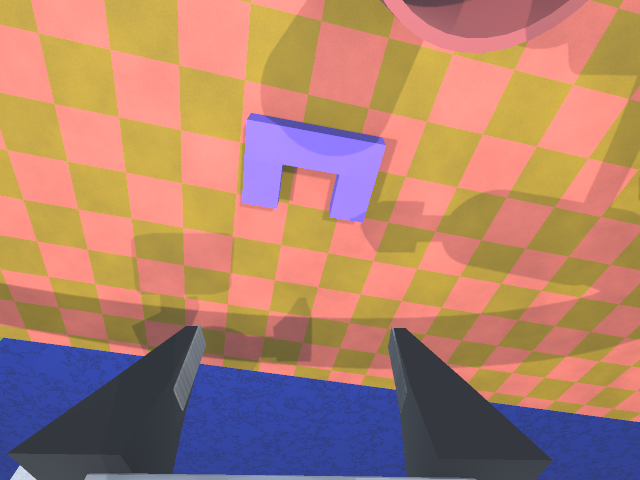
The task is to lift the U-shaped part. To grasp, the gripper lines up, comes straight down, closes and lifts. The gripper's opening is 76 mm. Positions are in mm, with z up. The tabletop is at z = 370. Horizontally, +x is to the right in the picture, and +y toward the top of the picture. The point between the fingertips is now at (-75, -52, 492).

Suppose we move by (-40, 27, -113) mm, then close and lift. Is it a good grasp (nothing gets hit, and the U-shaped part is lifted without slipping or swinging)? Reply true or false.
false

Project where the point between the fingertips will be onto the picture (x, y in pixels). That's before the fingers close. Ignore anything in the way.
(244, 166)

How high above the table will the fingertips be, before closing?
9 mm
